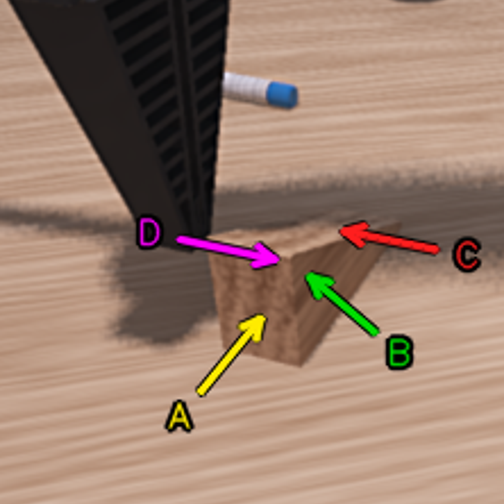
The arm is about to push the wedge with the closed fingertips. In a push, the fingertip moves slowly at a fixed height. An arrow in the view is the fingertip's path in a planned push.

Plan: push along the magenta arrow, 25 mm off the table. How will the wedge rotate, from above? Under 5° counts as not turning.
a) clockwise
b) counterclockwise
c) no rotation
b
